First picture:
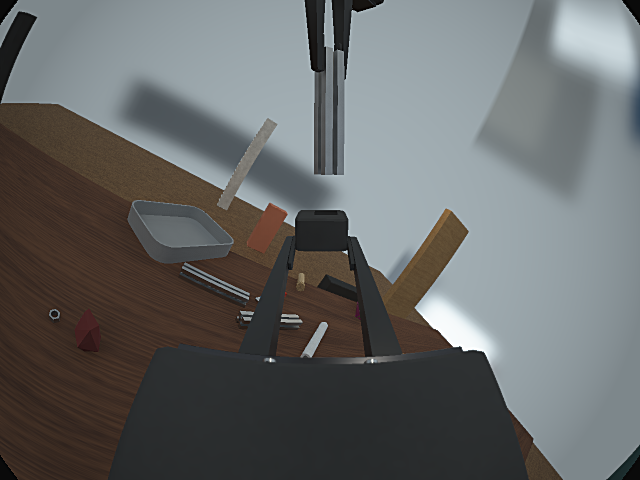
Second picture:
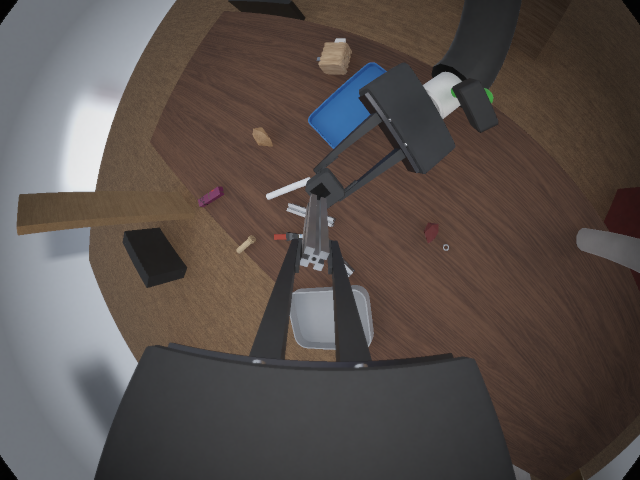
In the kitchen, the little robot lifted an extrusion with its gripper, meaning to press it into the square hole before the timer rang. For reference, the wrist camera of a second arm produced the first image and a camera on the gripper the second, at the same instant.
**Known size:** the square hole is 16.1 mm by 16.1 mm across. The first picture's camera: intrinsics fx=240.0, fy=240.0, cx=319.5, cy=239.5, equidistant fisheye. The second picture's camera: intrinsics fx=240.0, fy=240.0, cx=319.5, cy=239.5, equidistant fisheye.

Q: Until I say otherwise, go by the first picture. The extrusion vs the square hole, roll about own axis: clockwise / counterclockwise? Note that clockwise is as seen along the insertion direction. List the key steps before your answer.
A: Across its tip, its midline runs from (319, 174) to (337, 174)
Matched to the square hole, that would run from (317, 174) to (339, 174)
So it's rolled about 31° counterclockwise
Answer: counterclockwise
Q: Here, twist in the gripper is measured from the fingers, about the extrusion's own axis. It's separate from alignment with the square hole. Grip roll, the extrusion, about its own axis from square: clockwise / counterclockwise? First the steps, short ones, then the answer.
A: Across its tip, its midline runs from (319, 174) to (337, 174)
Square in the fingers, that would run from (321, 174) to (335, 174)
So it's rolled about 18° clockwise
Answer: clockwise
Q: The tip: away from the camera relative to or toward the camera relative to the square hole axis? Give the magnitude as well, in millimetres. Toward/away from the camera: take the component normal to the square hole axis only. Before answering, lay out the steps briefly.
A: The first picture: tip at (328, 174), square hole at (326, 212)
The second picture: tip at (316, 202), square hole at (320, 192)
Let g be the gap along the axis, d the offset away from the first picture's camera, and s the offset to the right in the first picture
s ≈ 1.4 mm
In the first picture it looks 26.6 mm out along the axis: 0.98 g + 0.19 d = 26.6
In the second picture it looks -3.7 mm across the axis (right is positive): -0.8 d - 0.61 s = -3.7
Solving: g = 26.5 mm, d = 3.6 mm
Answer: away, 3.6 mm
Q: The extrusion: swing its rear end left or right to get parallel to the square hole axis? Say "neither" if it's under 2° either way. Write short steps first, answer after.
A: Tip at (328, 174)
50 mm back along its center line: (329, 104)
If it were straight, that would be at (329, 104)
The difference has a component of 0.0 px left
At about 1.46 px/mm, that's 0.0 / 1.46 = 0.0 mm
Its rear end leans asin(0.0 / 50) = 0° that way
Answer: neither
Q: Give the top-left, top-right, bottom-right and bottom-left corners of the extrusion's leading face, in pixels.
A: (313, 174), (331, 174), (343, 174), (325, 175)
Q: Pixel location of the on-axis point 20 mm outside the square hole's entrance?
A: (326, 184)
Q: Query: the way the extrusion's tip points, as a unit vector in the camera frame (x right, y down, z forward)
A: [-0.01, 0.95, 0.30]
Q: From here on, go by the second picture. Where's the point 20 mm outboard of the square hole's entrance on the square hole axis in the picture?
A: (320, 199)
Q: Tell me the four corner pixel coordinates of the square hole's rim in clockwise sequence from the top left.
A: (309, 191), (321, 182), (331, 193), (319, 202)
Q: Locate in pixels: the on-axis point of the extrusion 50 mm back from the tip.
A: (315, 227)
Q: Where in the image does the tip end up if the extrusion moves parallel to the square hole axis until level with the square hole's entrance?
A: (316, 193)
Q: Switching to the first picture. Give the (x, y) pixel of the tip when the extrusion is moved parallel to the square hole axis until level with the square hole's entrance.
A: (328, 211)
